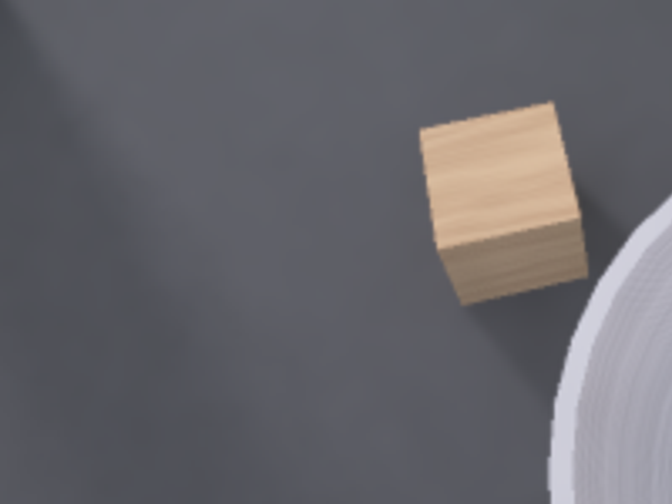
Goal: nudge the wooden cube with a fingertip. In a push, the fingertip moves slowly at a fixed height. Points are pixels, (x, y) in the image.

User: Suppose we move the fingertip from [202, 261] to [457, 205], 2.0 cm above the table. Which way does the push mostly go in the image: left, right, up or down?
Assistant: right

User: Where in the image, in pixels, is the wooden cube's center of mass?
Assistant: [506, 205]

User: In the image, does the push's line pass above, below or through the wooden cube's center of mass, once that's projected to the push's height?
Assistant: Through it

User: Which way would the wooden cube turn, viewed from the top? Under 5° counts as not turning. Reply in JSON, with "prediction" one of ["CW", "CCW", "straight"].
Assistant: {"prediction": "straight"}
